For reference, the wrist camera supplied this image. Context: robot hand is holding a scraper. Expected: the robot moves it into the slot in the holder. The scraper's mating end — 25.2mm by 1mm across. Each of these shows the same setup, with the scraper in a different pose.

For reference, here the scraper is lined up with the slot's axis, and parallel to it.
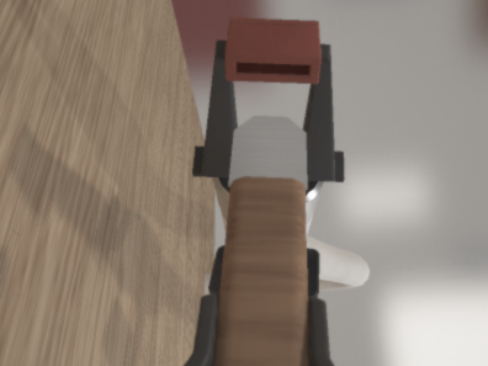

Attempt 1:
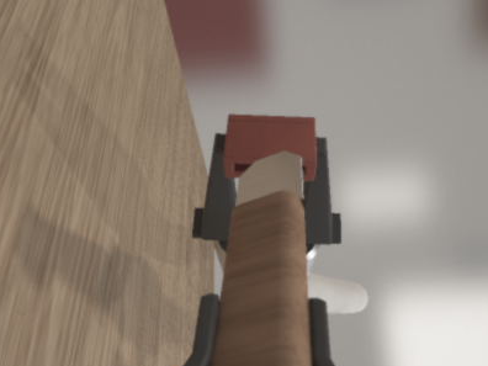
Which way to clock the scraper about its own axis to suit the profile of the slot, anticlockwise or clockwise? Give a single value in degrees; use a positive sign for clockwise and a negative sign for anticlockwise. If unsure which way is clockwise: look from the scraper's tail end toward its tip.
+26

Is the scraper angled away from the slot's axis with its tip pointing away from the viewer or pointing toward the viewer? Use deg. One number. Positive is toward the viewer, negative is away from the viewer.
-15

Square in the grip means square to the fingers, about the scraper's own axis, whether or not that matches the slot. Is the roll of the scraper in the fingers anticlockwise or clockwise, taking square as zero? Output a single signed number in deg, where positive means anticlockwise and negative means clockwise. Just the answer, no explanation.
+26

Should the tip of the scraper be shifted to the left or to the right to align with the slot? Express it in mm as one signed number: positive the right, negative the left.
-0.1

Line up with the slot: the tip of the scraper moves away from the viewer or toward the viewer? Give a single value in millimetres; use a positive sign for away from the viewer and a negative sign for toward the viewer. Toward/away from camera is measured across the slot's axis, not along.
+9.6

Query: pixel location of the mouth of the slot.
[269, 169]

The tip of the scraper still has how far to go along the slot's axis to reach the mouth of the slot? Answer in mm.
1.5 mm

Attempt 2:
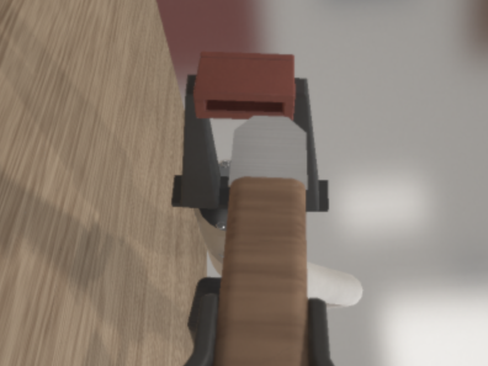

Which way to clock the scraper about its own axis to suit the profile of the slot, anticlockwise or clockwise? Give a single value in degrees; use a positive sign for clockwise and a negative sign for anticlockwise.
0

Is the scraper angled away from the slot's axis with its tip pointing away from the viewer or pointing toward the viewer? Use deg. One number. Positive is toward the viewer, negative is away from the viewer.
+1

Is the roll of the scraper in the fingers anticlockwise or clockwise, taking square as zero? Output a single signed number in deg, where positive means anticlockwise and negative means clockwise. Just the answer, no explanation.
0

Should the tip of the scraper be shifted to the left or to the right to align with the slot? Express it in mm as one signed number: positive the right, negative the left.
-9.9

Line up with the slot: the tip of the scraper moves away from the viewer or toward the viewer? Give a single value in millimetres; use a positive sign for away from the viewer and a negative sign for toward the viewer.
+3.0

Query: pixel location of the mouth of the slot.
[244, 107]

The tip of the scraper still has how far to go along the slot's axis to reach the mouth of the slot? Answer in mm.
7.7 mm

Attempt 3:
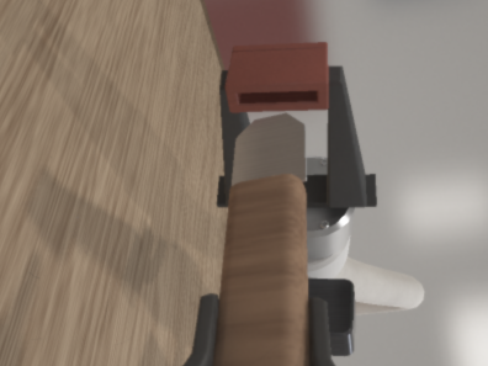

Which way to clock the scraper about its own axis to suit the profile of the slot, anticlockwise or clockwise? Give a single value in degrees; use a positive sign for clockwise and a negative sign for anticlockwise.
+13

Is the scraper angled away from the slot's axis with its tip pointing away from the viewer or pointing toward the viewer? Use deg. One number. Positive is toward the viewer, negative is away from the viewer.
+1

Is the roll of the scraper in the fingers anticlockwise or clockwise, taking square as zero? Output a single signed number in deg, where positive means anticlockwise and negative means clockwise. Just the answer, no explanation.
+19

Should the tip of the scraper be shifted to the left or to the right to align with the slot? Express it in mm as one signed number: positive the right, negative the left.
+1.8

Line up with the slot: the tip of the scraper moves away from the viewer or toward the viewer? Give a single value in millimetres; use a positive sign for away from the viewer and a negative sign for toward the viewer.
-2.0

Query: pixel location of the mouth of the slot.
[277, 98]

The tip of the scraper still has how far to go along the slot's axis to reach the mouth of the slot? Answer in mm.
8.1 mm

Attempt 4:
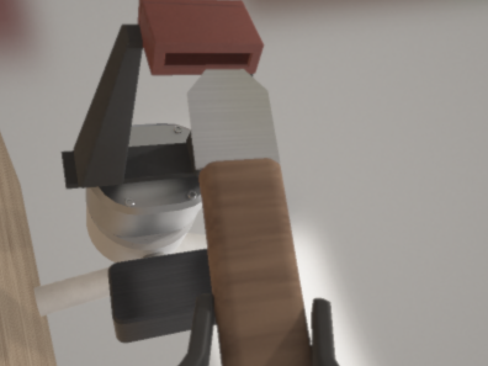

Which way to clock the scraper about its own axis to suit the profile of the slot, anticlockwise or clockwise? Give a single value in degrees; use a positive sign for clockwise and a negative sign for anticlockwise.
+7

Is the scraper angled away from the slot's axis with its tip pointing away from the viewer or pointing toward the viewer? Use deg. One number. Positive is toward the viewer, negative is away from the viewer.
+13

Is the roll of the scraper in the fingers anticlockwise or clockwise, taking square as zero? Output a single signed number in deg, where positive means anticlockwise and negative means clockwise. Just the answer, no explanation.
-12

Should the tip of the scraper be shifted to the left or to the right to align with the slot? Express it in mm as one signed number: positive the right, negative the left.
-3.6

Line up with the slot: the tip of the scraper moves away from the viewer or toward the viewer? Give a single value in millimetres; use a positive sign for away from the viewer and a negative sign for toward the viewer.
+4.1

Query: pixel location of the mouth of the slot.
[208, 60]

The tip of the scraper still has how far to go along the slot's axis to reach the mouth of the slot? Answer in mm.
11.1 mm

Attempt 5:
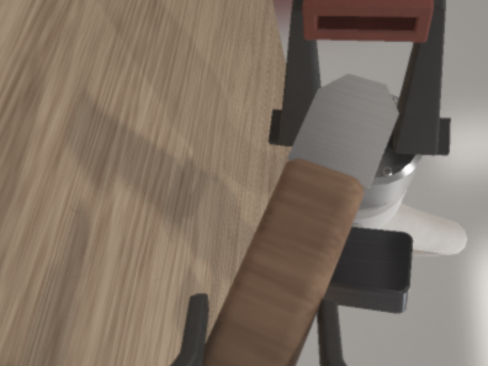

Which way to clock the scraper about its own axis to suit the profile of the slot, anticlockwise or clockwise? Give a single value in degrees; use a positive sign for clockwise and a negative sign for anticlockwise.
-1

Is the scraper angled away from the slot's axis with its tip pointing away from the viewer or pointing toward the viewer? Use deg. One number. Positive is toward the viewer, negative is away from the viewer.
+13

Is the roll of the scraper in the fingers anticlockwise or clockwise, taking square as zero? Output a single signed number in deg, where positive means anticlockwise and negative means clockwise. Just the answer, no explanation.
+10

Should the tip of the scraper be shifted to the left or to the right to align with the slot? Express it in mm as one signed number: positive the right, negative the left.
-1.9

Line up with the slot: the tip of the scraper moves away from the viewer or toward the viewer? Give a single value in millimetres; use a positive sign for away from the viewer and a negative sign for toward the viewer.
-9.5

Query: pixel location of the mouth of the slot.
[365, 24]

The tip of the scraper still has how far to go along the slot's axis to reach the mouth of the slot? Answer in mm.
12.9 mm

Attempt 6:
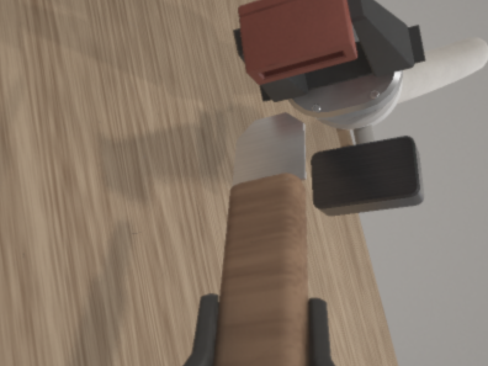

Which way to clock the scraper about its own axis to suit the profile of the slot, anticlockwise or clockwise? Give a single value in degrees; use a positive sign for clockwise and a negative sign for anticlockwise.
+1

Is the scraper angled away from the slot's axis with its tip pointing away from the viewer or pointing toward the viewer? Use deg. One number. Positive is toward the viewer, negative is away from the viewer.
-28

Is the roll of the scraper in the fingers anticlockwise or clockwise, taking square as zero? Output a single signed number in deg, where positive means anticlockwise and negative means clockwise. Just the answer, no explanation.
+23

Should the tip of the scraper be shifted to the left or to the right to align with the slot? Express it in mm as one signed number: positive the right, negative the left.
+13.5

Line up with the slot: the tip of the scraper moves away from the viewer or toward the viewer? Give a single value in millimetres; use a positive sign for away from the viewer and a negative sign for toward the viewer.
-8.4

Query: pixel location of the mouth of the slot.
[301, 65]

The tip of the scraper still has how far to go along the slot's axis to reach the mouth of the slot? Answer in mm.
13.5 mm

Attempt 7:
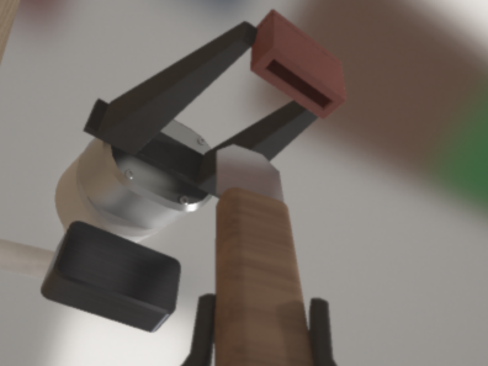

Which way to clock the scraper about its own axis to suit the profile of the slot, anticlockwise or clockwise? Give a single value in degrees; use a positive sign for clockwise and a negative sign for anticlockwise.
+13

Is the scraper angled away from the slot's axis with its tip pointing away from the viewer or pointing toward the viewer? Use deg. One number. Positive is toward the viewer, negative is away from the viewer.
-10

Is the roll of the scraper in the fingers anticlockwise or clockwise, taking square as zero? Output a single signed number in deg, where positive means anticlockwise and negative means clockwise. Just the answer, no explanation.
-24

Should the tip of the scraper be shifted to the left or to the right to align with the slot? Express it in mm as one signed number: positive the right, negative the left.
+19.4

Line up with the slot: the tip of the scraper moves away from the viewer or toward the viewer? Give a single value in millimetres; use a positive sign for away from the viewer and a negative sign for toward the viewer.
-19.8

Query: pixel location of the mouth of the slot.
[299, 85]

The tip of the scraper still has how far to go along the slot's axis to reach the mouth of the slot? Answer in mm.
13.8 mm
